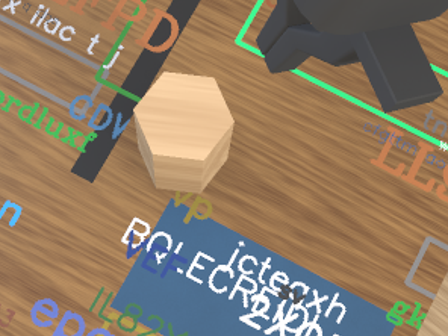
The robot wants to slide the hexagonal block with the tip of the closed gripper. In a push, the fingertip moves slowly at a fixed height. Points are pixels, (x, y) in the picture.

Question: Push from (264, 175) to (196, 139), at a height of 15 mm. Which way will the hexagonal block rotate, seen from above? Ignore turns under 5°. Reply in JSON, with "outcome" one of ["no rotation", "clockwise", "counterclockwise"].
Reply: {"outcome": "counterclockwise"}
